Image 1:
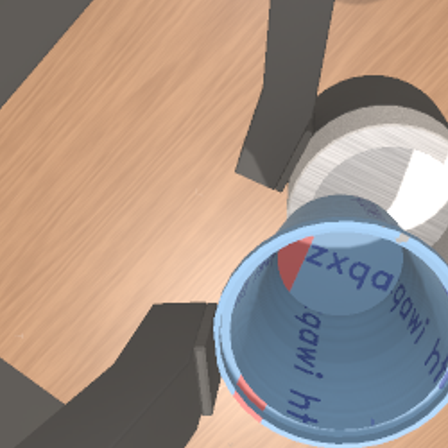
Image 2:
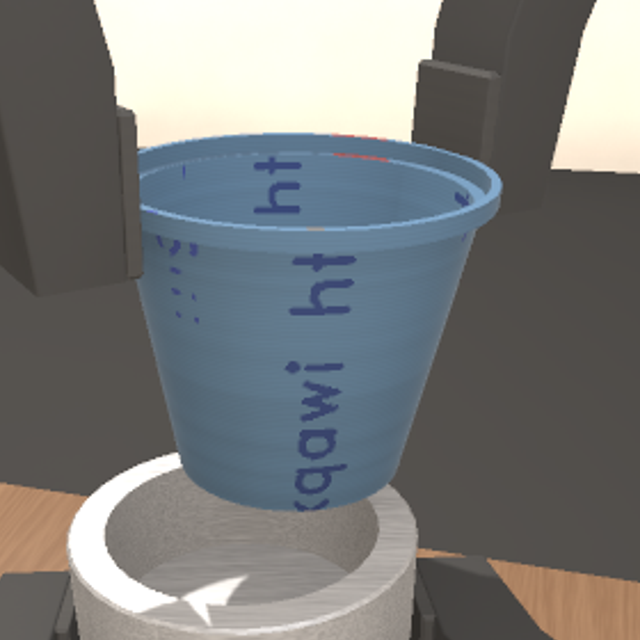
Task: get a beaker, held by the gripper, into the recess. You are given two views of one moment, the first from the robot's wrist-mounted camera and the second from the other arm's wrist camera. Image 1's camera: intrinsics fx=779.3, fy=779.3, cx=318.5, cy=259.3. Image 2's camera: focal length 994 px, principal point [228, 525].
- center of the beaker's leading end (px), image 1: [340, 258]
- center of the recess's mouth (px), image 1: [388, 223]
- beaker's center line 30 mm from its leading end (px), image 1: [342, 331]
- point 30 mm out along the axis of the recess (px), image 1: [405, 293]
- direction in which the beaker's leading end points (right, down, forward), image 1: [0.01, -0.41, 0.91]
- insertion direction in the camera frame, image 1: [-0.02, -0.43, 0.90]
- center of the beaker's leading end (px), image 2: [288, 454]
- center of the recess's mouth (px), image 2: [241, 523]
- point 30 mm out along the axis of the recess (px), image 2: [231, 274]
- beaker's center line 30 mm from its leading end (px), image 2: [297, 209]
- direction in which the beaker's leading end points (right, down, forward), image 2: [0.00, 0.84, 0.54]
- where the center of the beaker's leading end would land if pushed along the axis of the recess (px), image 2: [288, 481]
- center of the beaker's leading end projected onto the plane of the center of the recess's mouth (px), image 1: [339, 250]
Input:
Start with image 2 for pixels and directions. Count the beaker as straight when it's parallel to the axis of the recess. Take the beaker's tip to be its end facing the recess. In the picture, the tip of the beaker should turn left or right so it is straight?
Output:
right
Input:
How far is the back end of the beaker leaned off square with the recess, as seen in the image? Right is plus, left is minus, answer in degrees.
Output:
2°
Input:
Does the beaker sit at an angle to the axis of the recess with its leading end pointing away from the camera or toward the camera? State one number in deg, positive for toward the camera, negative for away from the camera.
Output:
0
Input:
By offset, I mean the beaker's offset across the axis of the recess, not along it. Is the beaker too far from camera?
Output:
Yes
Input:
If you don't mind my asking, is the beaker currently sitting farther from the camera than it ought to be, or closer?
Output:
farther
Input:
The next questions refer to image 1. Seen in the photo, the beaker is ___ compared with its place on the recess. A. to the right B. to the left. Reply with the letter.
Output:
B
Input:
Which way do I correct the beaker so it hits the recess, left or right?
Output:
right
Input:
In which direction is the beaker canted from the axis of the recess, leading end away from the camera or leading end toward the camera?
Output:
away
